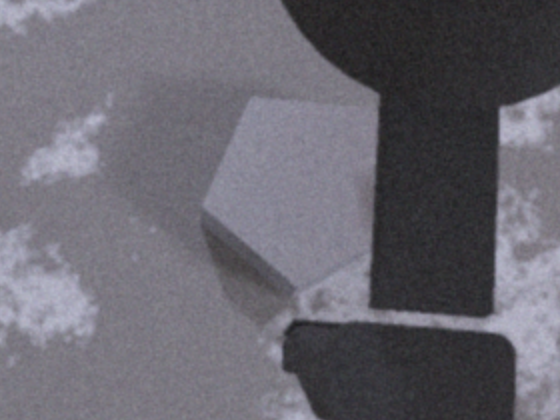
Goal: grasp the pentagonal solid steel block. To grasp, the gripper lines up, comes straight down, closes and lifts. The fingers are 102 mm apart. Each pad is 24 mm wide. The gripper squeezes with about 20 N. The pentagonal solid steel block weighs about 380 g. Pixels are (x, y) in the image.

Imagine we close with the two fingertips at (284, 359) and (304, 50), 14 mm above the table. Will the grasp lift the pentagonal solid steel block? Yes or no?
Yes
